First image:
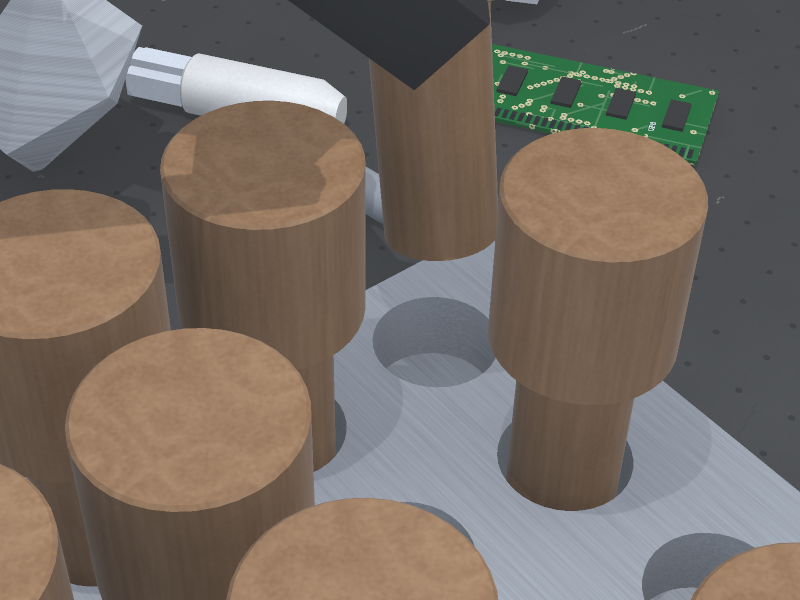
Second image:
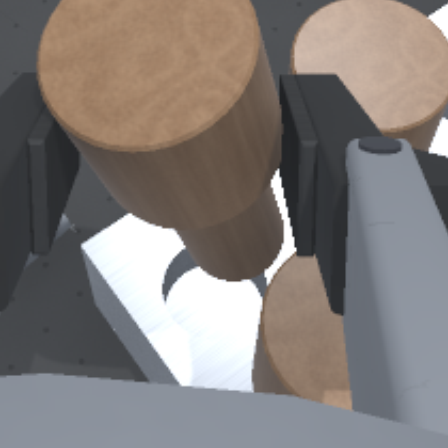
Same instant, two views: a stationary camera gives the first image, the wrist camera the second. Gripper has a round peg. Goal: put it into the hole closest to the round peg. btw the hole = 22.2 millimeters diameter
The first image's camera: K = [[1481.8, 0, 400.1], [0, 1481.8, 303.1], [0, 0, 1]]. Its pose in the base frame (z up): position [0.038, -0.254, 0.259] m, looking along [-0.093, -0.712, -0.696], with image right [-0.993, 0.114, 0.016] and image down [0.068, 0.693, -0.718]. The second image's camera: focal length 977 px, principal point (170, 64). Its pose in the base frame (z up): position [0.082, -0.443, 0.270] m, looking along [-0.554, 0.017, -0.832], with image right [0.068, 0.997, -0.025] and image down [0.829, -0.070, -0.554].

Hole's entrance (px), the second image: (215, 288)
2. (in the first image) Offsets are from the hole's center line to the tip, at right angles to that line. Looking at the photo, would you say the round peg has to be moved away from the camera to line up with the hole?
Yes
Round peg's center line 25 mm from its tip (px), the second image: (211, 183)
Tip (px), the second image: (235, 233)
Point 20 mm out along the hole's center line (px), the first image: (439, 256)
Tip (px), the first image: (441, 230)
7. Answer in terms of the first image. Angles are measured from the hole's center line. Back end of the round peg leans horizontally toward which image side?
Left
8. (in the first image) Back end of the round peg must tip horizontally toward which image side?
Right
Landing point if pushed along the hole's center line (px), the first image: (435, 354)
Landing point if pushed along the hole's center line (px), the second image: (231, 288)
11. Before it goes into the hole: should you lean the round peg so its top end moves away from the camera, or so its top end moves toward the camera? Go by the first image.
toward
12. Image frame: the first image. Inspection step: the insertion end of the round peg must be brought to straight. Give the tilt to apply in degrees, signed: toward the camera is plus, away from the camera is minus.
-11°
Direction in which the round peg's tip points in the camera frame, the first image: [0.07, 0.83, 0.55]
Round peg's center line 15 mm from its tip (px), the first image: (436, 147)
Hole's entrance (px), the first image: (435, 340)
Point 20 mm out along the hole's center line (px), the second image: (216, 250)
